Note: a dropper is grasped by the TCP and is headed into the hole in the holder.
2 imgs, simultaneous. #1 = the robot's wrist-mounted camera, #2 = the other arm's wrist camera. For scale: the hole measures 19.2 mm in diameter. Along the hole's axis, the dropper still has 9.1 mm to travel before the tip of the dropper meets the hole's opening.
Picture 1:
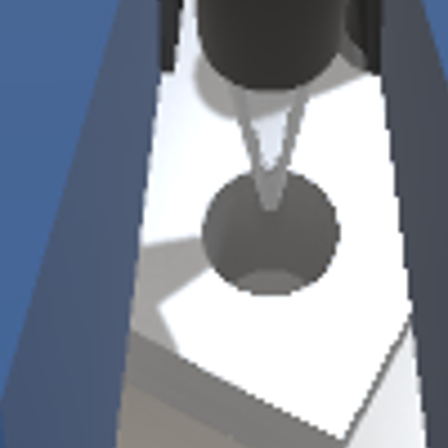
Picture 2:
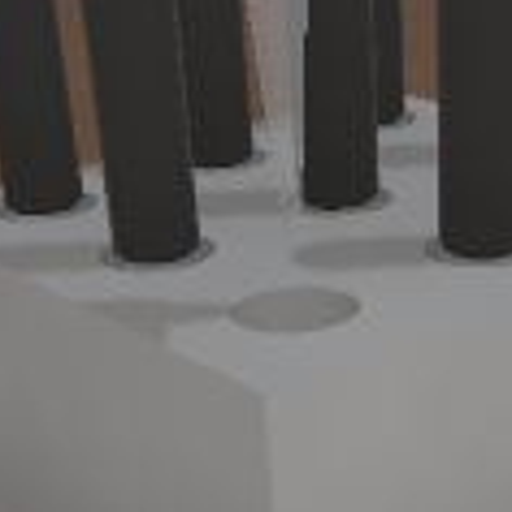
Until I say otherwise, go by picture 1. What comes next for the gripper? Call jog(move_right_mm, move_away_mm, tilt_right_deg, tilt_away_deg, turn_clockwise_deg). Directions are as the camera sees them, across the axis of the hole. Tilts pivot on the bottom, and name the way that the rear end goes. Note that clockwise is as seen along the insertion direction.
jog(0.1, -1.2, 0, 0, 0)
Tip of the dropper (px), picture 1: (270, 203)
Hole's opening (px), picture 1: (270, 231)
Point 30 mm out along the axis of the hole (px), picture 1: (271, 159)
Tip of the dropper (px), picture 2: (293, 245)
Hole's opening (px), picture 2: (295, 309)
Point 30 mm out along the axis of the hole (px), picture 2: (280, 96)
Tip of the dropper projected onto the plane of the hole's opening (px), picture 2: (297, 306)
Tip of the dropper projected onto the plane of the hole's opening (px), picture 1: (270, 223)
